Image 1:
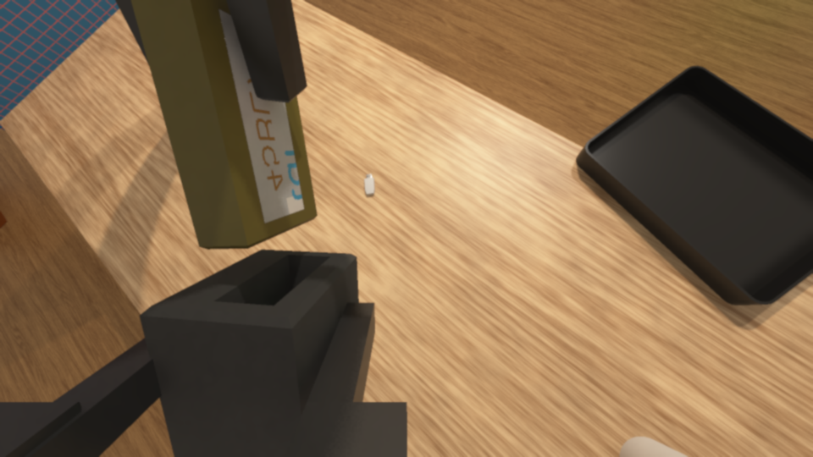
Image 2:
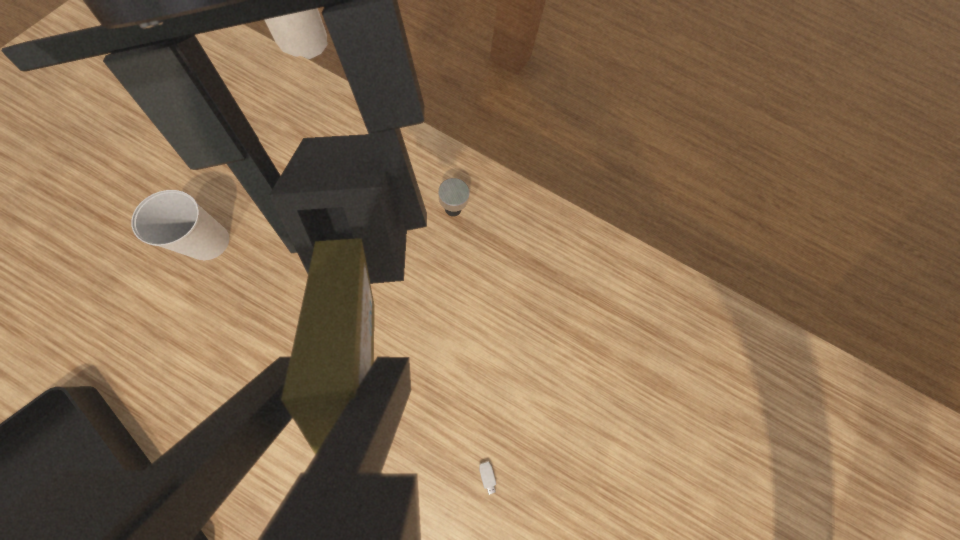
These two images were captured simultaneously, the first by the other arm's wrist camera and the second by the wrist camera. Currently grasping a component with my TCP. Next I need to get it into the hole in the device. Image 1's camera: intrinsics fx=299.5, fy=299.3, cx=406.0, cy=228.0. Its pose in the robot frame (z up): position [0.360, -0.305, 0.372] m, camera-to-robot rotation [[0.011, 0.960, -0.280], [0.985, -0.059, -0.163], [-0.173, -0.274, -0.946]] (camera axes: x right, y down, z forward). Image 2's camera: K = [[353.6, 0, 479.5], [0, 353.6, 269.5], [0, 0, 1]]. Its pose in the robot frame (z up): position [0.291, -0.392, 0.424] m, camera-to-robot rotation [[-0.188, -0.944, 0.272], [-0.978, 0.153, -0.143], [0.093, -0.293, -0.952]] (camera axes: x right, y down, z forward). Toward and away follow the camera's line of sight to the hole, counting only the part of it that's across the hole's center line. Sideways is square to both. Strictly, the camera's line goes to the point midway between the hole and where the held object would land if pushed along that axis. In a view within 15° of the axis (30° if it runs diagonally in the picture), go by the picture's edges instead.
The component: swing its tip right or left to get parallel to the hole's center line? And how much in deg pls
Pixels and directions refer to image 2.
5° right
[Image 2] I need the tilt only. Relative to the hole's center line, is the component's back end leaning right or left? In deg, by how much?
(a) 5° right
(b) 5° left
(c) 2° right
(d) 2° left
a
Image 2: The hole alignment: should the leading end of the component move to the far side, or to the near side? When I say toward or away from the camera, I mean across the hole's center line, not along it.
Near side
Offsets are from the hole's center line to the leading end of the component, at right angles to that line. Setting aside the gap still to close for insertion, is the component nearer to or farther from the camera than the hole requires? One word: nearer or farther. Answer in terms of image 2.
farther
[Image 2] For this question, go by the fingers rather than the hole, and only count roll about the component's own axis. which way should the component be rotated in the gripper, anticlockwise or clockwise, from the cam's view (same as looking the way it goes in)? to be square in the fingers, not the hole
anticlockwise
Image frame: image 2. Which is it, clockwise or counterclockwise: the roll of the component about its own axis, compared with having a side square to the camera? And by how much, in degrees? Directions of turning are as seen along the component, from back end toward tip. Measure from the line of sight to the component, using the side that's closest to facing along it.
14° counterclockwise
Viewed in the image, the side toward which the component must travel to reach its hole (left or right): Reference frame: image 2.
Left
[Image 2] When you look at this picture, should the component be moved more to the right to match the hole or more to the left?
left
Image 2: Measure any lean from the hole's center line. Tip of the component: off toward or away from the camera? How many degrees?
Away, 3°
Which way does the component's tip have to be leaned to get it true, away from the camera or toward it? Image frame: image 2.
Toward
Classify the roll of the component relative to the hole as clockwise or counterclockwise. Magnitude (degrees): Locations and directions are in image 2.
5° clockwise
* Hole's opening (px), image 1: (282, 275)
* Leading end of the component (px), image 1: (268, 232)
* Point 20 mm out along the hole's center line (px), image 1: (275, 209)
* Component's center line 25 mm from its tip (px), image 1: (250, 148)
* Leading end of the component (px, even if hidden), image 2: (347, 274)
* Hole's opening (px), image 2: (334, 246)
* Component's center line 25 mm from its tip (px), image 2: (343, 325)
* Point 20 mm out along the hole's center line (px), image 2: (324, 282)
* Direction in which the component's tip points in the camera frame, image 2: [-0.21, -0.66, 0.72]
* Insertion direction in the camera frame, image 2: [-0.11, -0.68, 0.72]
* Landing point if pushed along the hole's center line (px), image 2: (352, 253)
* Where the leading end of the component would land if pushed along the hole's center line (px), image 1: (272, 268)
